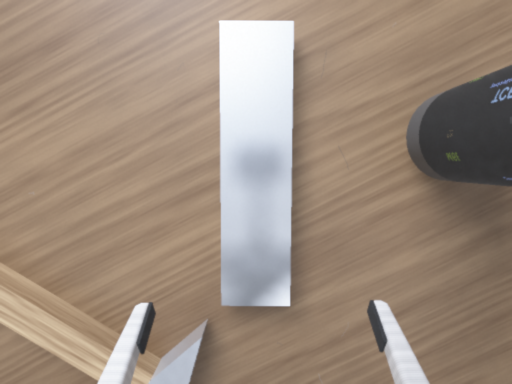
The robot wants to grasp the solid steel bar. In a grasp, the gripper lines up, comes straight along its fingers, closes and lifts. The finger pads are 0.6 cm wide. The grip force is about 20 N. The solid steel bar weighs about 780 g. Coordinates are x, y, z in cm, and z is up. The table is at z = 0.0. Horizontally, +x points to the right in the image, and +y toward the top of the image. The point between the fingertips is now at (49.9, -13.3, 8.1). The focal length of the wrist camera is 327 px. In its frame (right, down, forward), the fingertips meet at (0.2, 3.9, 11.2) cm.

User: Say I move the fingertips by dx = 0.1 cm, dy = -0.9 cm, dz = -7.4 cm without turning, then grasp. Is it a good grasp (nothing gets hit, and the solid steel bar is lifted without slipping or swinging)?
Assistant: No.
